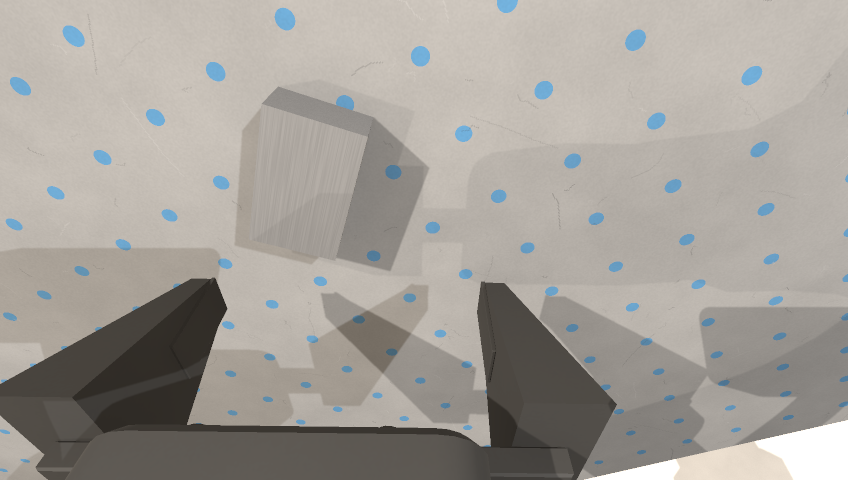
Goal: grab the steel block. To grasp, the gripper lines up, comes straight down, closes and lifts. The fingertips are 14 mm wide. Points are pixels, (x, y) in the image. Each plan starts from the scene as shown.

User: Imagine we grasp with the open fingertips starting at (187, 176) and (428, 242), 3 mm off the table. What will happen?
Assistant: It's held firmly, and lifts cleanly.

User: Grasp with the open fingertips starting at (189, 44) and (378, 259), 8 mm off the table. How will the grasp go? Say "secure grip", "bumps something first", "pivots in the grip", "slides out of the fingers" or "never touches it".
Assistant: secure grip

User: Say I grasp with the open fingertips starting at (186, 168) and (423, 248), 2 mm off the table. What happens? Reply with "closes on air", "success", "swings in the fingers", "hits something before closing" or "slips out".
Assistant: success
